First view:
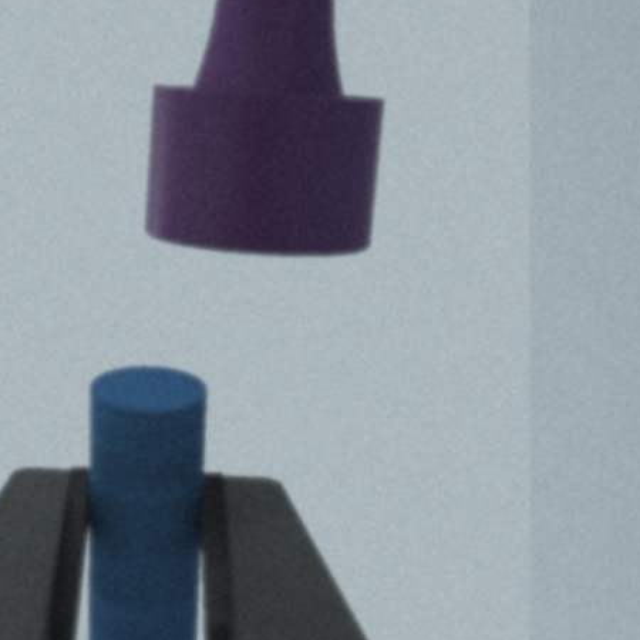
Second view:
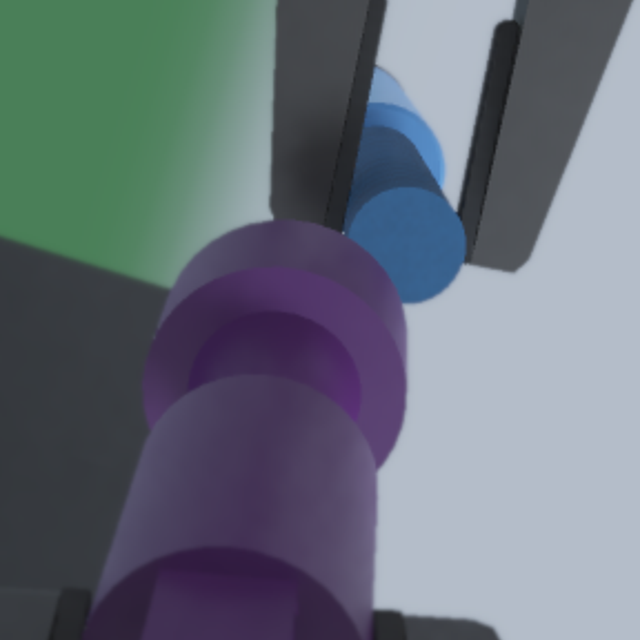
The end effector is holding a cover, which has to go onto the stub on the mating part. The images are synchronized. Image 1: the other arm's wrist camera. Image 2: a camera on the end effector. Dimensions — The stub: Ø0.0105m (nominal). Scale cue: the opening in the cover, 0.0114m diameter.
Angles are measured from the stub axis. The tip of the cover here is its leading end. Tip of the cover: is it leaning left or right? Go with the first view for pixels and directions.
Left.

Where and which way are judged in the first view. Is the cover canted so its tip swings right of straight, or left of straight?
Left

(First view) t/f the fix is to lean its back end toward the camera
true

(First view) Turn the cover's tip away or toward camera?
away

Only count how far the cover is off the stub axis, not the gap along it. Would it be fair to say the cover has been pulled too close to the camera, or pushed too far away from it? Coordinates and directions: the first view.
pushed

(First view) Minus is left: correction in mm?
-9.2 mm
